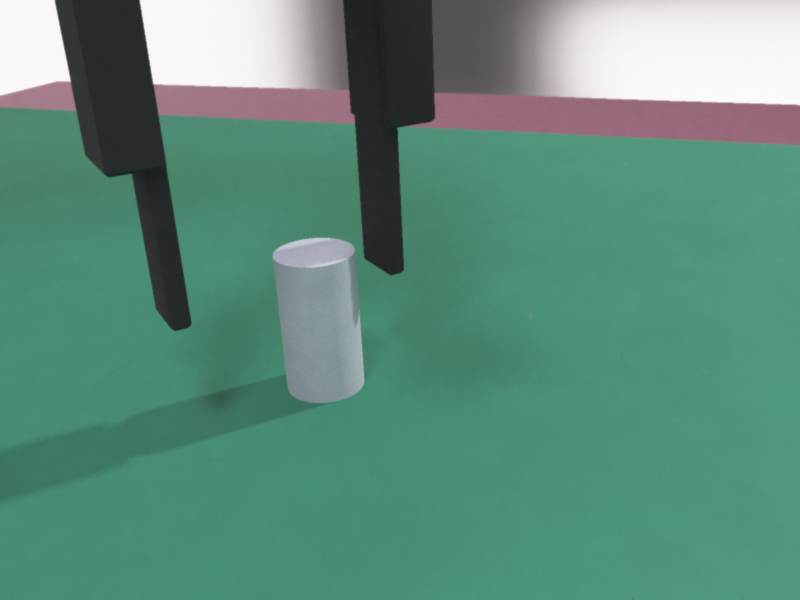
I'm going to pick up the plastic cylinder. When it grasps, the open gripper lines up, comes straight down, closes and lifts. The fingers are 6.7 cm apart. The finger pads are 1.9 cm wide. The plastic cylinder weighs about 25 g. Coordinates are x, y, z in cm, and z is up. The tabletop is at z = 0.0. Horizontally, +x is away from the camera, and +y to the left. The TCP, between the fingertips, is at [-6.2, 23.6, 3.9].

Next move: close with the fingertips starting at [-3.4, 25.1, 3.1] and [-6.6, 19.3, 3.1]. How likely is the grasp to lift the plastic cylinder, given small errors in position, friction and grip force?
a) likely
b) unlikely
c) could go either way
a
